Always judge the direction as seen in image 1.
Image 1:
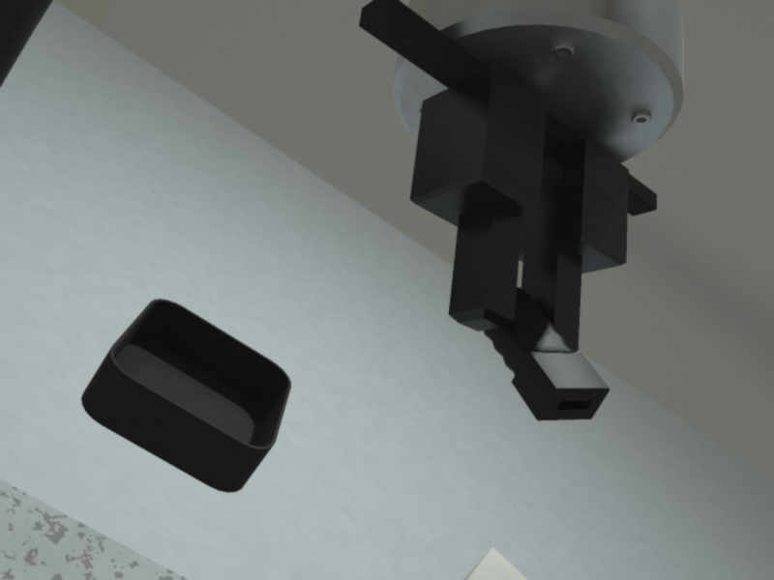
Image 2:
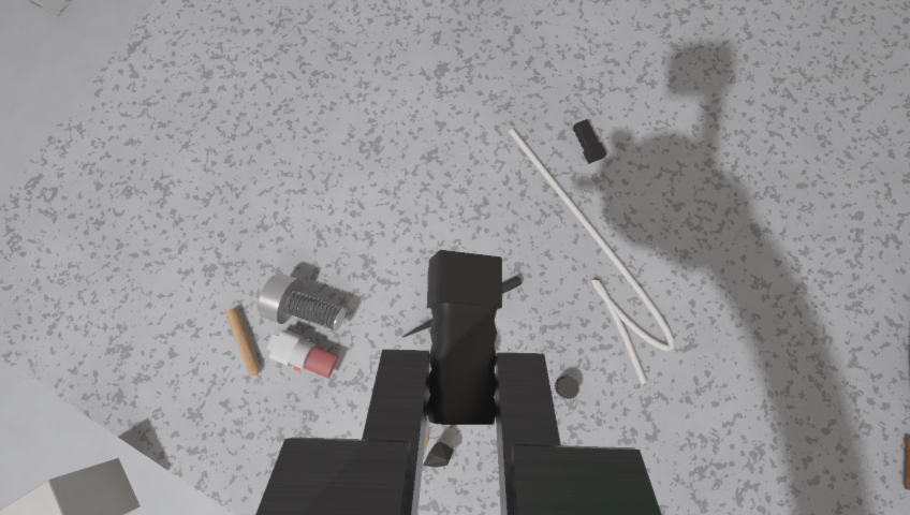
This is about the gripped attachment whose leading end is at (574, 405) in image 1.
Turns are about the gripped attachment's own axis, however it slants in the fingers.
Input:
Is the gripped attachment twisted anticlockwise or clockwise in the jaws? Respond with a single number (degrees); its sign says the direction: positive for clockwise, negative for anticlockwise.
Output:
-19
